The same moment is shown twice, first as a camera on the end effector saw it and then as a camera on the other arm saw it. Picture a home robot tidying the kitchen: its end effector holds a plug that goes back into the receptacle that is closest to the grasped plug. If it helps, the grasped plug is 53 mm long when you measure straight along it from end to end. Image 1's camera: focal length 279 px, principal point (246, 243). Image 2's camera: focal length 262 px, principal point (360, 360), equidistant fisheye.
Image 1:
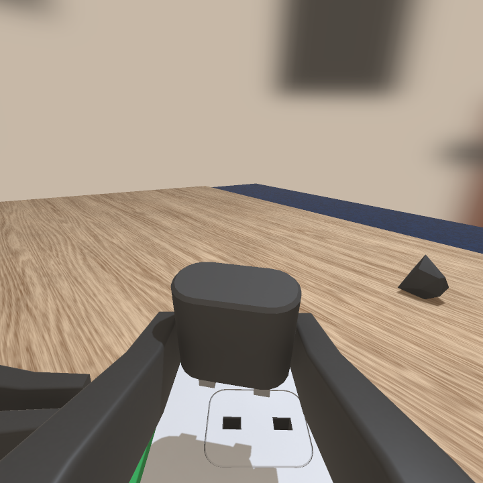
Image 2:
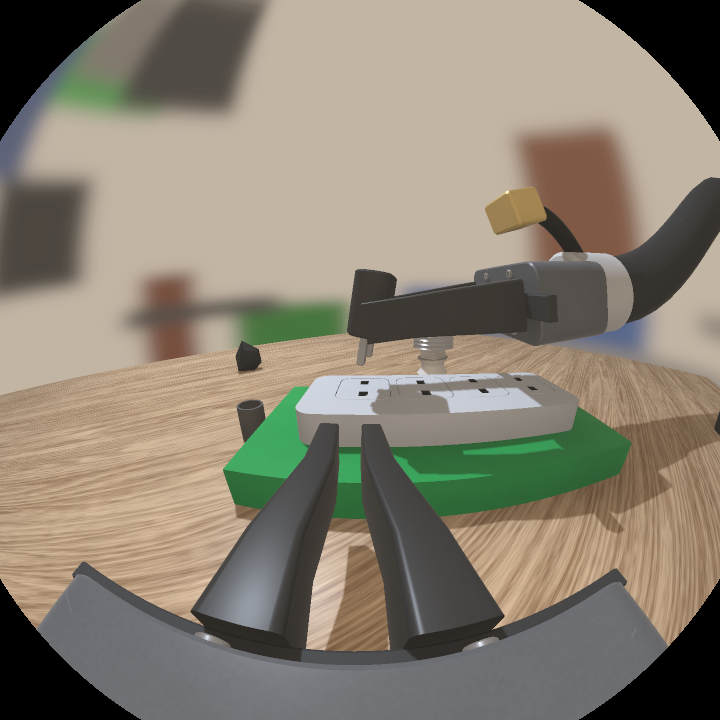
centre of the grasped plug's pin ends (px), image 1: (234, 387)
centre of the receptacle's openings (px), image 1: (257, 423)
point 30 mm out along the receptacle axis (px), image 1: (261, 369)
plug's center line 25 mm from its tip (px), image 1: (235, 344)
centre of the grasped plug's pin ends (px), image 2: (364, 360)
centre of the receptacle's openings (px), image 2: (363, 387)
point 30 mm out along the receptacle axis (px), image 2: (363, 343)
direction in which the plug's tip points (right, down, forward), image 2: [-0.14, 0.96, 0.26]
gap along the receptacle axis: 21.6 mm
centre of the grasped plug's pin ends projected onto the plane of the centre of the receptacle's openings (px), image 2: (365, 393)
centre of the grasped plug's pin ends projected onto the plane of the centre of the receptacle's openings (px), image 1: (233, 426)
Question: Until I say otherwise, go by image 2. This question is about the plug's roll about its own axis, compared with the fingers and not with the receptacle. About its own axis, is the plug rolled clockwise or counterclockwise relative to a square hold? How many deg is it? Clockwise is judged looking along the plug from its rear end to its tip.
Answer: clockwise, 10°
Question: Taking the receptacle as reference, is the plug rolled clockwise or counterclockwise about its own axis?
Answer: clockwise
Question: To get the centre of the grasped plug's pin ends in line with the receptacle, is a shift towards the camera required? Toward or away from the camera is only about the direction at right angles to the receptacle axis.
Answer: no
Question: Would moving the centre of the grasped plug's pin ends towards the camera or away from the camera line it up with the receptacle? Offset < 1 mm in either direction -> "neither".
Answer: away
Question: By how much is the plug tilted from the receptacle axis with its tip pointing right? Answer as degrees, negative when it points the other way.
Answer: -9
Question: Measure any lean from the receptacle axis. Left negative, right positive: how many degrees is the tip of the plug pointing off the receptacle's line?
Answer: -9°
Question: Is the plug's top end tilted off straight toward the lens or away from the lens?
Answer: Toward the lens, 2 degrees.
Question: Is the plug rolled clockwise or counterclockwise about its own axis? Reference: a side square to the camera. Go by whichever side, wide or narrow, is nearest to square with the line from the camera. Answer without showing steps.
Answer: clockwise
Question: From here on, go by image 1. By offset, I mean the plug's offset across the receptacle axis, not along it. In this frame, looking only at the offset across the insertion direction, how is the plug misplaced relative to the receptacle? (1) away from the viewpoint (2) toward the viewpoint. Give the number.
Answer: 2
